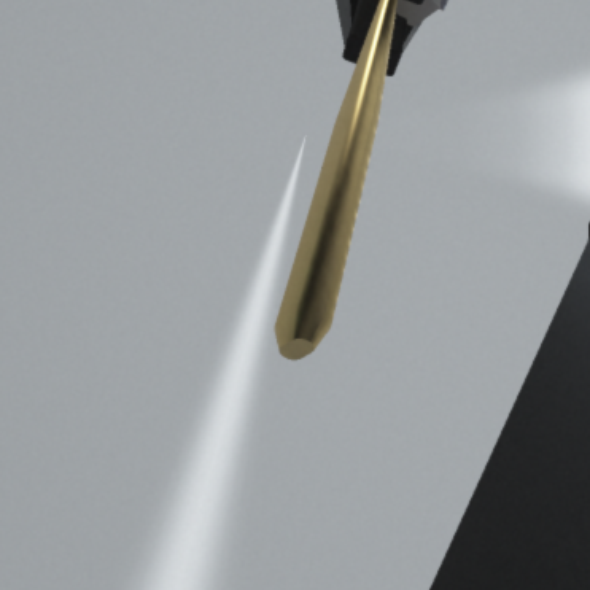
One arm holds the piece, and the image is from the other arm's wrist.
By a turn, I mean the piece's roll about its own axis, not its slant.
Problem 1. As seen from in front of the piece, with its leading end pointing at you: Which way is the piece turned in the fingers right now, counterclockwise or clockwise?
Clockwise
